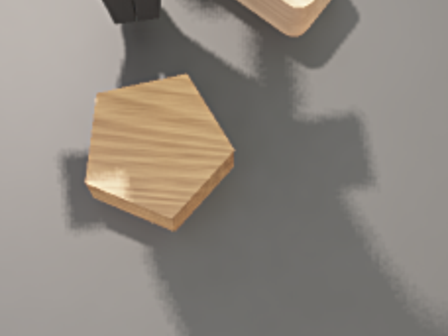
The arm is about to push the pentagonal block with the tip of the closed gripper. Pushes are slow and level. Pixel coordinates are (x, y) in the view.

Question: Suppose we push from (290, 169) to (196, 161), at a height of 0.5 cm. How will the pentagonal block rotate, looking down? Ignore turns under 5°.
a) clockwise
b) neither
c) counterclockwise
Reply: b
